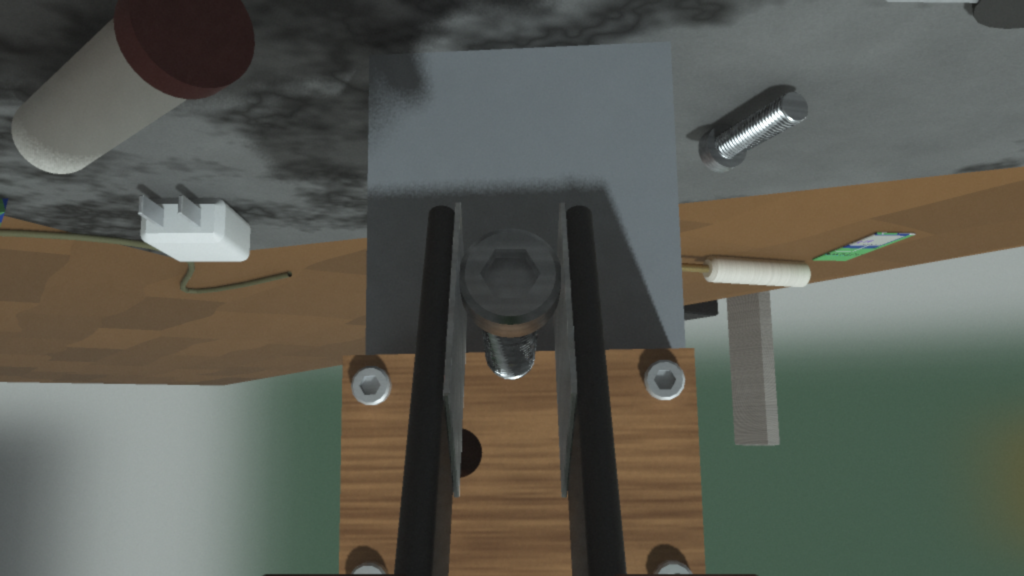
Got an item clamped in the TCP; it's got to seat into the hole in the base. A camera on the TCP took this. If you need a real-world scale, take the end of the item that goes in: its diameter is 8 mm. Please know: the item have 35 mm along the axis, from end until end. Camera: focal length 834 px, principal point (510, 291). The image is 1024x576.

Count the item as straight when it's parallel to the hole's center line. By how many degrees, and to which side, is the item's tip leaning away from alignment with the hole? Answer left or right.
3.9 degrees, left

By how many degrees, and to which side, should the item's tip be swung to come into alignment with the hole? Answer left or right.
3.9 degrees, right

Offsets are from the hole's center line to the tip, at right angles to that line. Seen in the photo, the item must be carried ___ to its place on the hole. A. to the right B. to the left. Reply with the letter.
B

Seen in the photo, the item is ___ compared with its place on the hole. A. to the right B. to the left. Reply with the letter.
A

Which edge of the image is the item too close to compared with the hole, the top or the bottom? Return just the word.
top

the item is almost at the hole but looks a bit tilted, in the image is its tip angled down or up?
its tip is angled down.

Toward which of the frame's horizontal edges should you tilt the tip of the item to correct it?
Toward the top edge
